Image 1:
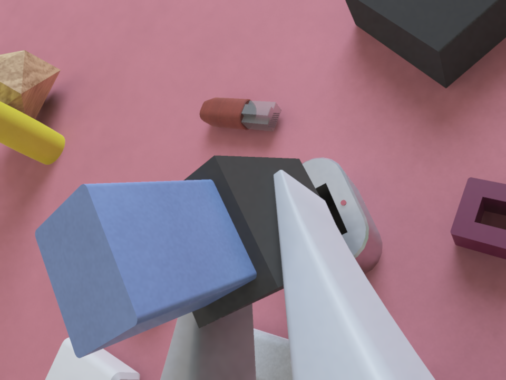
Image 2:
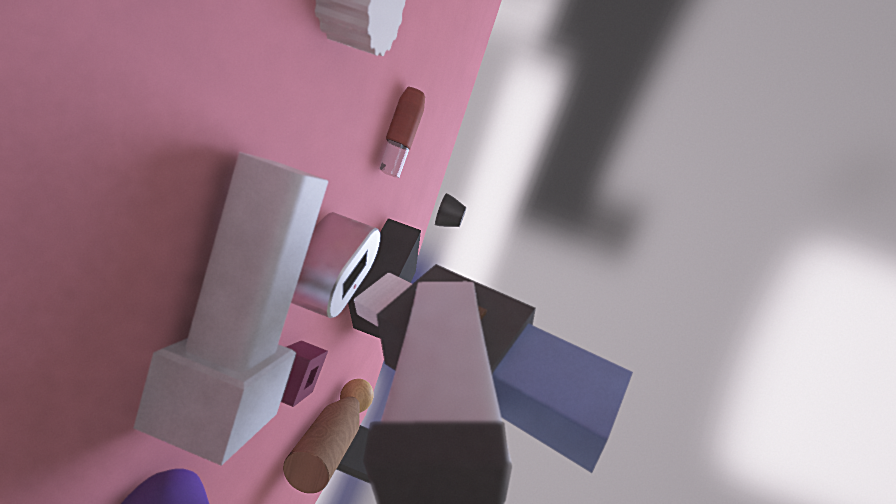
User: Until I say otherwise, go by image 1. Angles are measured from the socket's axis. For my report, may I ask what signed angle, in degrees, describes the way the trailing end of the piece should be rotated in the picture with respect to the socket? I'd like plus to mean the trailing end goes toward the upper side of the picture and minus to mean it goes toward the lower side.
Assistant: +23°
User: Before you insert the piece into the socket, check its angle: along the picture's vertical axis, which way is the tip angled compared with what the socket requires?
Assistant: Up
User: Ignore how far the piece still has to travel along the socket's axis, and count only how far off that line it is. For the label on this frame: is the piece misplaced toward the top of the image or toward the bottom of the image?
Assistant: Bottom
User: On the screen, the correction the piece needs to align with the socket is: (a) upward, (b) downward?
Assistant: (a) upward
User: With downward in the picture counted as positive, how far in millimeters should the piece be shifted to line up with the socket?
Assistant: -6 mm
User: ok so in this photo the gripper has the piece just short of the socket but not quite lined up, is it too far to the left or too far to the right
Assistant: too far to the right
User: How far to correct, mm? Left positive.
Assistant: 1 mm
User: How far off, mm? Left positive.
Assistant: -1 mm
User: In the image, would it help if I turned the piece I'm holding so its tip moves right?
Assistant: No
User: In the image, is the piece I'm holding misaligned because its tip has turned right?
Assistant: Yes
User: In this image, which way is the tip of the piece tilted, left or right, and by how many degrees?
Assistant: Right, 8 degrees
